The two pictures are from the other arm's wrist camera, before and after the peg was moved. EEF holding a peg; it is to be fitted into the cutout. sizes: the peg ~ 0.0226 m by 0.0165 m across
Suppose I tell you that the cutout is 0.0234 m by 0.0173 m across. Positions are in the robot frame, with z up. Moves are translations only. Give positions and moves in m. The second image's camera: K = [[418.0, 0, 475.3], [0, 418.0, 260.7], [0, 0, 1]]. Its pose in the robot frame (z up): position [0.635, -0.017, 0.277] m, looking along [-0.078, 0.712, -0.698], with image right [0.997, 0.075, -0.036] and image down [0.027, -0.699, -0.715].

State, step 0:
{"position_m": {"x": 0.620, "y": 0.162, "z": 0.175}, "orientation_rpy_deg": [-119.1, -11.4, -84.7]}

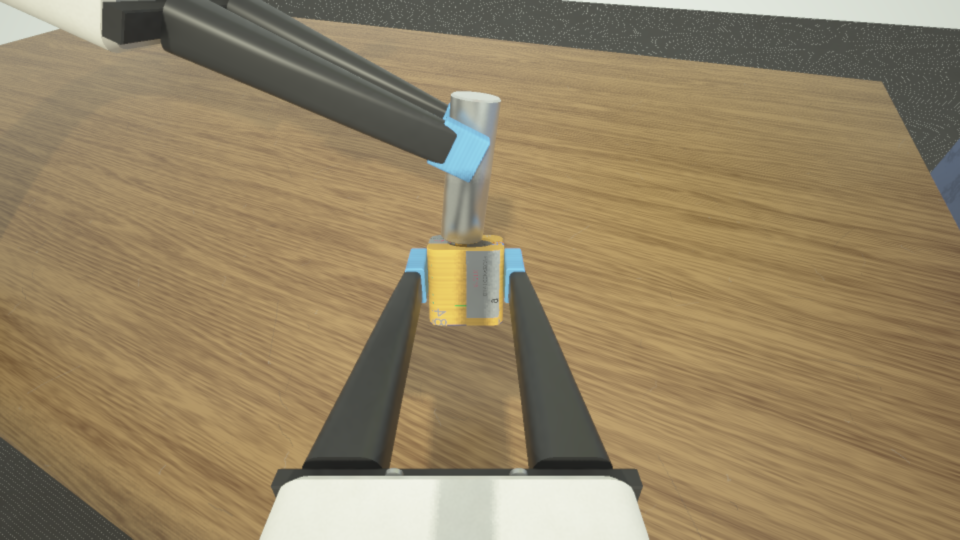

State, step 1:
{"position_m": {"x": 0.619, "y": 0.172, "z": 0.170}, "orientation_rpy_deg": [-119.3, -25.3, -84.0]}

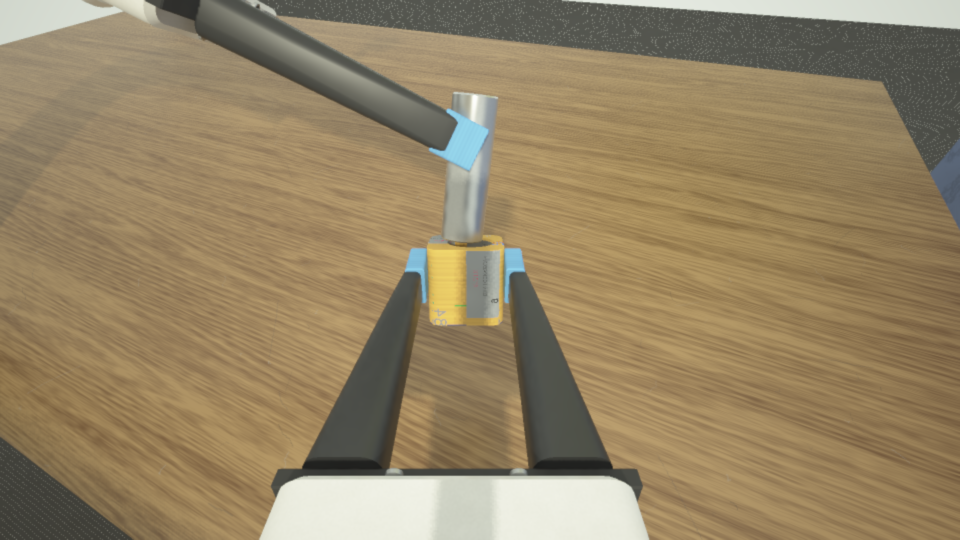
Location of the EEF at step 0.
{"x": 0.620, "y": 0.162, "z": 0.175}
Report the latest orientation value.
[-119.3, -25.3, -84.0]
